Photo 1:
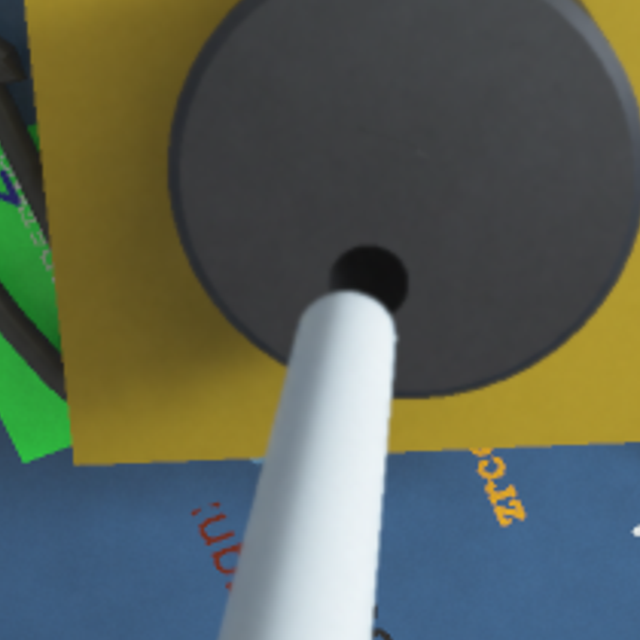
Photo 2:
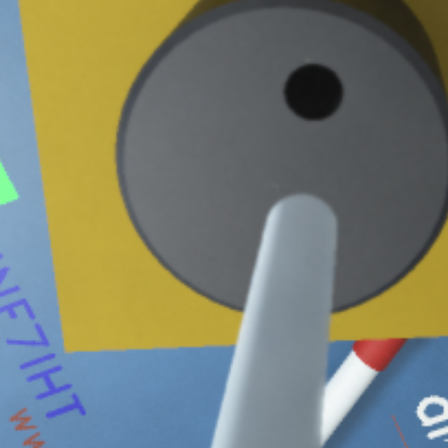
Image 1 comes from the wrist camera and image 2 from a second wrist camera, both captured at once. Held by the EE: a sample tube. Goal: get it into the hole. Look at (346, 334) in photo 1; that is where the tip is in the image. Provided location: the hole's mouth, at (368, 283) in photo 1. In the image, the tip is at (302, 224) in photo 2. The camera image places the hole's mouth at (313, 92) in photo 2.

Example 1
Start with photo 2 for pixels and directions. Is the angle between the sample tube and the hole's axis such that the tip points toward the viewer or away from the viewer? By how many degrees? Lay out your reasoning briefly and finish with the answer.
If it were straight, the sample tube would be seen about 24° from end-on
It's seen about 24° from end-on
Its tail end leans 24 - 24 = 0°
Answer: 0°
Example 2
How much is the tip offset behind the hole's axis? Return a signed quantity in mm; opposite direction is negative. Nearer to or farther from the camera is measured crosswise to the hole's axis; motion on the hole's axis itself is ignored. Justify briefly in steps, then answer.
Photo 2: tip at (302, 224), hole at (313, 92)
Photo 1: tip at (346, 334), hole at (368, 283)
Let g be the gap along the axis, d the offset away from photo 2's camera, and s the offset to the right in photo 2
s ≈ 1.7 mm
In photo 2 it looks 17.6 mm out along the axis: 0.29 g + 0.96 d - 0.02 s = 17.6
In photo 1 it looks 5.1 mm out along the axis: 0.36 g - 0.93 d - 0.03 s = 5.1
Solving: g = 34.7 mm, d = 7.9 mm
Answer: +7.9
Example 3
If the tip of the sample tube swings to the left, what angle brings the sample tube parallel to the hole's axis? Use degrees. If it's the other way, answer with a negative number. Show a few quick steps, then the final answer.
Tip at (302, 224)
30 mm back along its center line: (283, 342)
If it were straight, that would be at (283, 342)
The difference has a component of 0.0 px to the left
At about 9.58 px/mm, that's 0.0 / 9.58 = 0.0 mm
Its tail end leans asin(0.0 / 30) = 0° that way
Answer: 0
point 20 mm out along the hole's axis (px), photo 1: (359, 349)
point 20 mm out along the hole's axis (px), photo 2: (306, 130)
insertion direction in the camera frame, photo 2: [0.00, -0.23, 0.97]
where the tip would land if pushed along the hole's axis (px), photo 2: (316, 138)
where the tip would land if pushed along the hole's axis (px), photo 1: (365, 220)
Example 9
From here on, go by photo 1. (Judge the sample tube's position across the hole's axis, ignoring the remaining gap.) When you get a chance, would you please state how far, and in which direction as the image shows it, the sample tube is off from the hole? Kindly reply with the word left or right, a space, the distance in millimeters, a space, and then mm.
left 1.5 mm
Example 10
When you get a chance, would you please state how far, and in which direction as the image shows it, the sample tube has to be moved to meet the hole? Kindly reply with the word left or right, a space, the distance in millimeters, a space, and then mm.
right 1.5 mm
